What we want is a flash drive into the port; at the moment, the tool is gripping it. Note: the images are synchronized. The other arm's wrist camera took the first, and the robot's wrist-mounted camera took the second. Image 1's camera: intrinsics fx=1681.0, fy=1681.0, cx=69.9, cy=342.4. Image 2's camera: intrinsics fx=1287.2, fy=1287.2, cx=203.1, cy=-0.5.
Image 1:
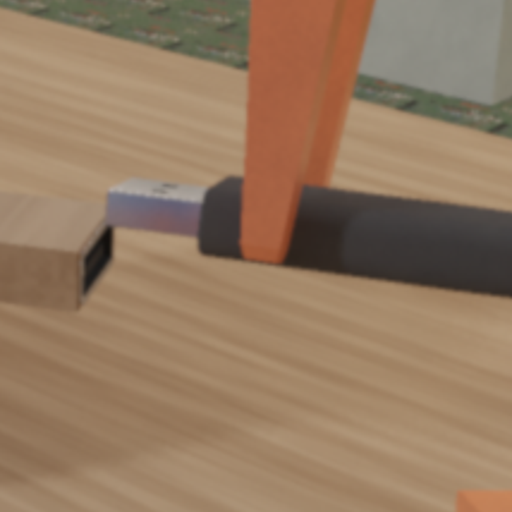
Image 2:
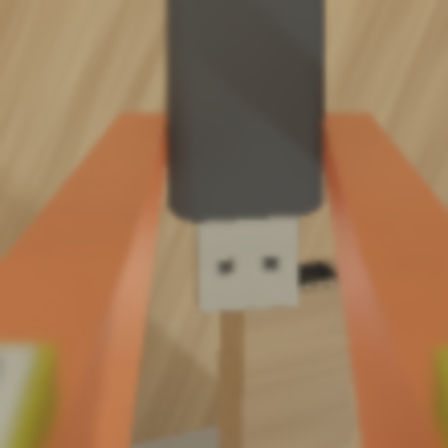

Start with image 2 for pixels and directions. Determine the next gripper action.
Roll the flash drive 13.4° counterclockwise, as seen from its tail end. Move the flash drive 5 mm right and 7 mm to the far side. Then guide it straight in.
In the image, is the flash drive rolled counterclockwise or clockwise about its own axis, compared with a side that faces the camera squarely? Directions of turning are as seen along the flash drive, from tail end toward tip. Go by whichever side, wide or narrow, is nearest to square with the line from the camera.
Counterclockwise
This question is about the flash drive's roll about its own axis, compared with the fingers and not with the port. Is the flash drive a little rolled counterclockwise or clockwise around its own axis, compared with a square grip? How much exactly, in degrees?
Counterclockwise, 10.5°
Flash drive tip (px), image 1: (118, 201)
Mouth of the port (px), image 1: (98, 257)
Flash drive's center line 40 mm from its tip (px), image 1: (447, 245)
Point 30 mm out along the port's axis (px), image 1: (347, 289)
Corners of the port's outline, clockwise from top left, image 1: (112, 217), (112, 257), (82, 299), (82, 258)
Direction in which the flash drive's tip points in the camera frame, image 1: [-0.96, -0.15, 0.25]
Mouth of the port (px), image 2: (287, 277)
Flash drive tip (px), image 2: (245, 301)
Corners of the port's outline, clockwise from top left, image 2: (232, 277), (323, 260), (342, 277), (249, 295)
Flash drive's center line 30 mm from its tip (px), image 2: (245, 60)
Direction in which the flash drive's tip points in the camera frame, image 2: [0.01, 0.97, 0.22]
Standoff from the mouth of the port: 0 mm
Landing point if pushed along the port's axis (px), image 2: (245, 303)
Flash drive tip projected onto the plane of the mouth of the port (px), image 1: (116, 200)
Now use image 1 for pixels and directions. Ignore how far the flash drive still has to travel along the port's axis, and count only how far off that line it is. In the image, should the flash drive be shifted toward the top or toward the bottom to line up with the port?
Toward the bottom
